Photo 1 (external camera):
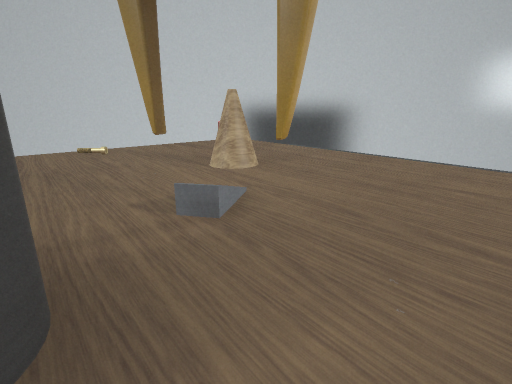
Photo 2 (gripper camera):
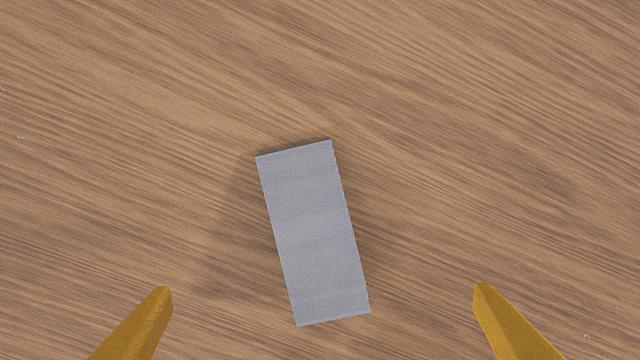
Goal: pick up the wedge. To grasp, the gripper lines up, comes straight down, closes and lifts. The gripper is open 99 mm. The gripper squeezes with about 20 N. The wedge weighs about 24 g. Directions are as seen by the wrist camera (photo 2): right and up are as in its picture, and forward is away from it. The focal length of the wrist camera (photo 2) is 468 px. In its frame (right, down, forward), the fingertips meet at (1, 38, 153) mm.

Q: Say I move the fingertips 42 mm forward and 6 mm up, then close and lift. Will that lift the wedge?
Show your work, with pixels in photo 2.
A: Open fingertips: (202, 259) and (439, 256)
Their height above the table: 9 mm
Way in: clear.
The fingers overlap it by 11 mm from their tips.
Width at the pads: 33 mm
Once gripped, the pads press on it about 10° from head-on.
Weight: about 24 g
Center of mass: (318, 248), 5 mm horizontally from the middle of where it's gripped
The pads can hold that.
Answer: Yes
